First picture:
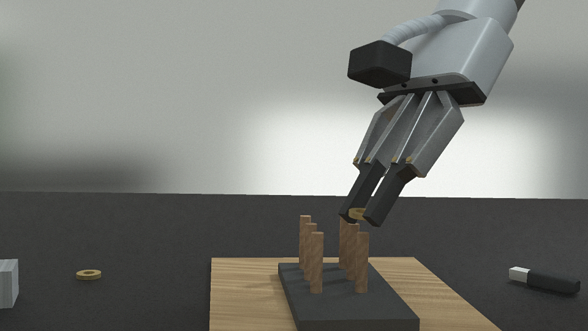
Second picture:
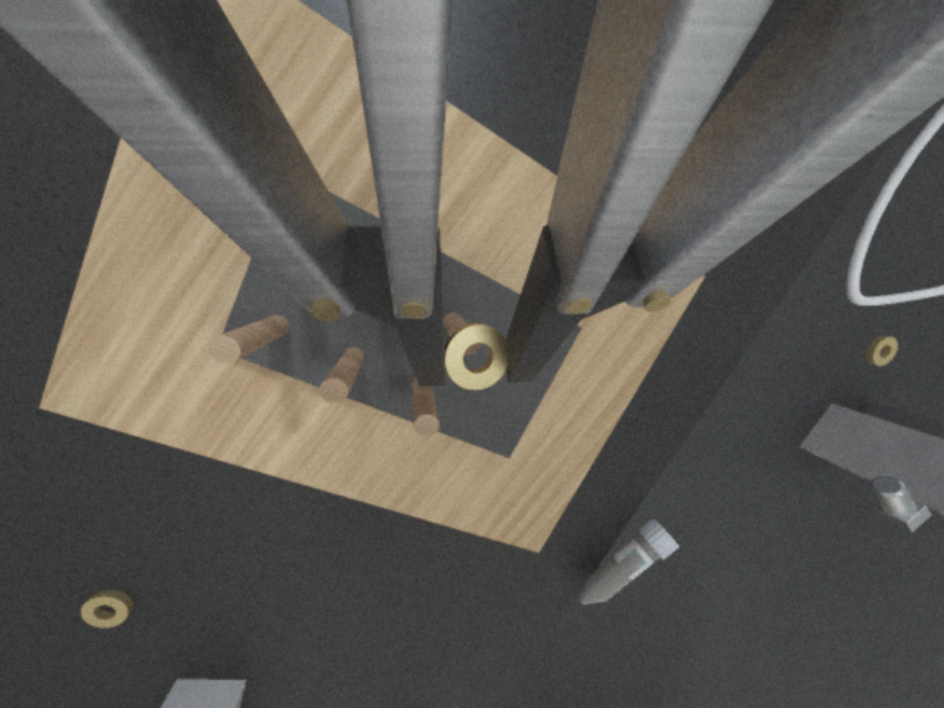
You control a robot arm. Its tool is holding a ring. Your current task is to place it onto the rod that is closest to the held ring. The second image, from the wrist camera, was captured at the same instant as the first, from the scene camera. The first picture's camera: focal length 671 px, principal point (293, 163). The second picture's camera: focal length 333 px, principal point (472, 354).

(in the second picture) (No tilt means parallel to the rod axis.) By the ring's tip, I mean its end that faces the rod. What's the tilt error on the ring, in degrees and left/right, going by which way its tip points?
6.3° left
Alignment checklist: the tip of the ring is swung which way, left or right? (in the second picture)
left
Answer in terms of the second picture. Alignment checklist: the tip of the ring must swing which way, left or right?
right
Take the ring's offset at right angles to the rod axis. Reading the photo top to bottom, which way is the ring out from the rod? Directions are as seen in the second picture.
Toward the bottom
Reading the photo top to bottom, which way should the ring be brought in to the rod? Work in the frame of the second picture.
Toward the top
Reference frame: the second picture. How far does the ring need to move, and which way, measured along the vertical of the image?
1.3 mm toward the top
